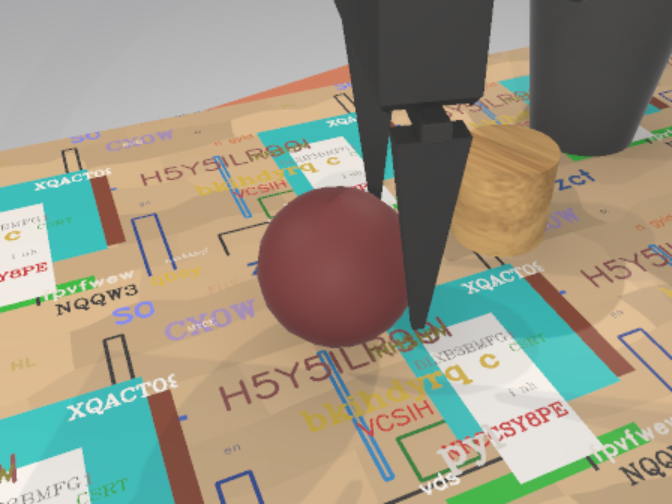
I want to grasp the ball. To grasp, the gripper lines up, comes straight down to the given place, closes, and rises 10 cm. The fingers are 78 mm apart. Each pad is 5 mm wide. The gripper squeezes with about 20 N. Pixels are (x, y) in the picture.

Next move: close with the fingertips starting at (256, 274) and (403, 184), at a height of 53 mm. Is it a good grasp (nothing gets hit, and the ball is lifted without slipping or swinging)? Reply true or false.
false
